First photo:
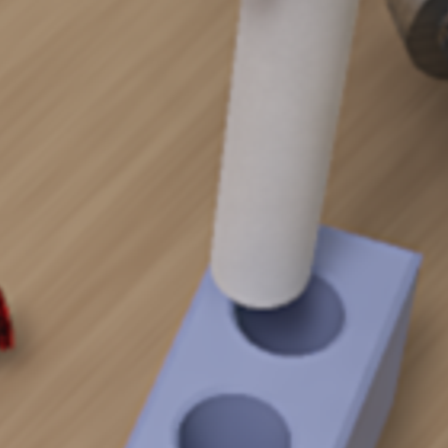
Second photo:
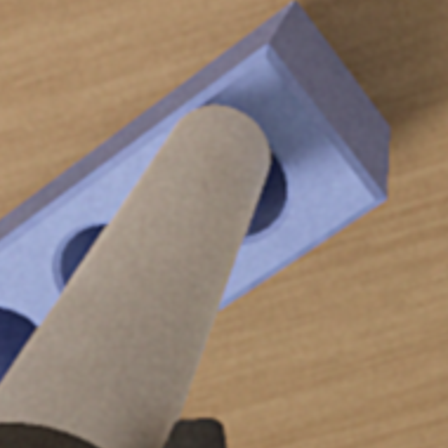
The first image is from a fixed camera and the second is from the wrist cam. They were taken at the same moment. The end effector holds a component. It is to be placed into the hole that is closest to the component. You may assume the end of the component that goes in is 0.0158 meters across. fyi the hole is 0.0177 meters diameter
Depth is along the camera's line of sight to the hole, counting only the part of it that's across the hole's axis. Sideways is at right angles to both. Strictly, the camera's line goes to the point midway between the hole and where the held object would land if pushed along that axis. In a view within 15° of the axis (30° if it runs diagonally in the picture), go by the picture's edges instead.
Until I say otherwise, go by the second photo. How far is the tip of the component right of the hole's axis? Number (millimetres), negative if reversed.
-4.4

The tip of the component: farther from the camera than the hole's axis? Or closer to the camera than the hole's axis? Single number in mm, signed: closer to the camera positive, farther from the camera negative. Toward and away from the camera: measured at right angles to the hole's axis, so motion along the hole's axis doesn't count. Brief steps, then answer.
The second photo: tip at (220, 152), hole at (232, 189)
The first photo: tip at (259, 270), hole at (290, 308)
Let g be the gap along the axis, d the offset away from the second photo's camera, and s the offset to the right in the second photo
s ≈ -4.4 mm
In the second photo it looks -4.5 mm out along the axis: 0.39 g + 0.92 d + 0.03 s = -4.5
In the first photo it looks 5.3 mm out along the axis: 0.62 g - 0.76 d + 0.17 s = 5.3
Solving: g = 2.6 mm, d = -5.8 mm
=> 5.8

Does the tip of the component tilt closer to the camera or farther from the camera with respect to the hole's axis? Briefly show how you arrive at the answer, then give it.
Tip at (220, 152)
50 mm back along its center line: (137, 316)
If it were straight, that would be at (137, 300)
The difference has a component of 14.9 px farther from the camera
At about 8.08 px/mm, that's 14.9 / 8.08 = 1.8 mm
Its tail end leans asin(1.8 / 50) = 2° that way, so its tip points closer to the camera
=> closer
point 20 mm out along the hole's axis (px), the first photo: (301, 224)
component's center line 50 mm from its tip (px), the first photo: (292, 50)
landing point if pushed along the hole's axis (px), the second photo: (223, 146)
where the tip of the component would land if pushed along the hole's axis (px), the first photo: (258, 280)

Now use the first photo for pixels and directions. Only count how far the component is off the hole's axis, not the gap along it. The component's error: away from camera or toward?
Away from the camera.

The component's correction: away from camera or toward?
Toward the camera.

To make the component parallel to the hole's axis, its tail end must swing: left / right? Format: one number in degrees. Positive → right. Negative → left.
-1

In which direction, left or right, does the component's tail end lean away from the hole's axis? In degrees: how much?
right, 1°
